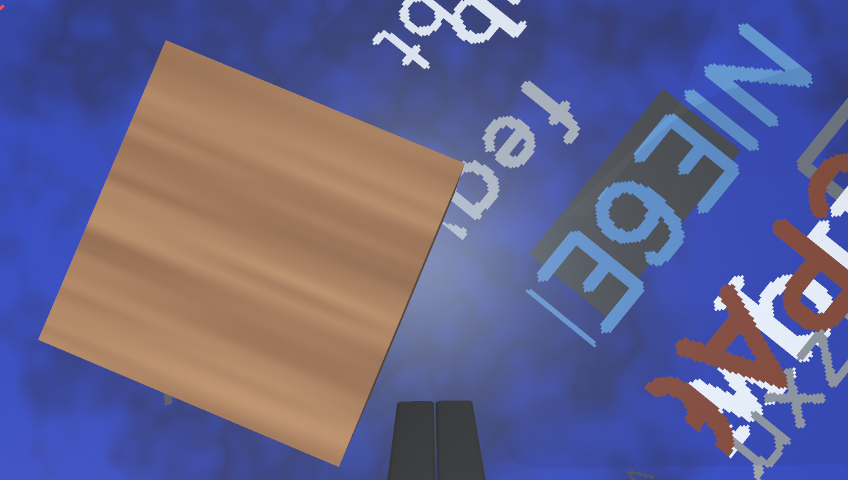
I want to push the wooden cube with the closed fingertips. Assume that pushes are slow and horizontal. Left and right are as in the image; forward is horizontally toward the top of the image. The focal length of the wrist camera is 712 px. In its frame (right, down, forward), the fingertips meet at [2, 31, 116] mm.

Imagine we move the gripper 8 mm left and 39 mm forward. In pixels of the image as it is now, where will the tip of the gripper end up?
[384, 188]

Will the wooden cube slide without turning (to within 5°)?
No.
